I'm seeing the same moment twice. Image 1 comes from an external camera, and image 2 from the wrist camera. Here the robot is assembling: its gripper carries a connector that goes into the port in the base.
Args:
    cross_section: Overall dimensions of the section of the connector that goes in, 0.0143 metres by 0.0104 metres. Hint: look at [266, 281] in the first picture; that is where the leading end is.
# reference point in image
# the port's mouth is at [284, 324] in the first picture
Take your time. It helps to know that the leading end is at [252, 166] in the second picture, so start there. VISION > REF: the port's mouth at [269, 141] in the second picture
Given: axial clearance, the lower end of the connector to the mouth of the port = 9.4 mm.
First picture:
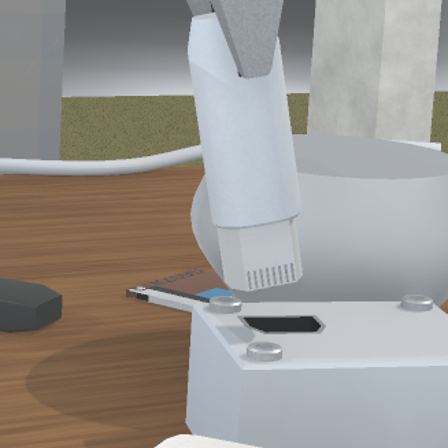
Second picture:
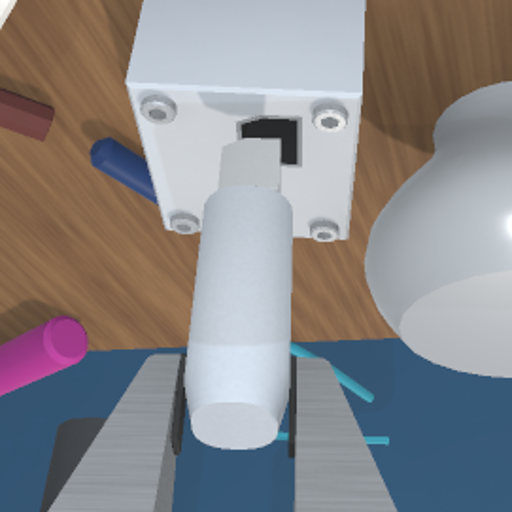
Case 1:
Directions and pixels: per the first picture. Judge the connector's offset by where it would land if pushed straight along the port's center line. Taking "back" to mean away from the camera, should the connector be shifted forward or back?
back
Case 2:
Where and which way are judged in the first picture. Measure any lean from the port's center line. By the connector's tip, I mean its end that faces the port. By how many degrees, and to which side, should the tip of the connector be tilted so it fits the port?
11.4° to the left
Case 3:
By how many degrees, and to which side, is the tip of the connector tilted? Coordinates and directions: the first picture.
11.4° to the right
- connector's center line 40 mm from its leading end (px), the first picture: [237, 78]
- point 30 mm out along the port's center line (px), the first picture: [294, 175]
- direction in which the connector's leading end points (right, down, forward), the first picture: [0.13, 0.97, 0.20]
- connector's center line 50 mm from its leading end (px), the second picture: [235, 411]
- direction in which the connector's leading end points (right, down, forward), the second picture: [0.02, -0.74, 0.67]
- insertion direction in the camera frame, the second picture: [0.08, -0.85, 0.51]
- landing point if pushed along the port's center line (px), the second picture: [256, 125]
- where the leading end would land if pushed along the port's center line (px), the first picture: [263, 328]
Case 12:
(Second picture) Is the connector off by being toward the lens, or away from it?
Toward the lens, 5 mm.
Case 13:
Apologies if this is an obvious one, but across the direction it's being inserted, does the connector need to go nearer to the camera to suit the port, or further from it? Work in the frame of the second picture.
further
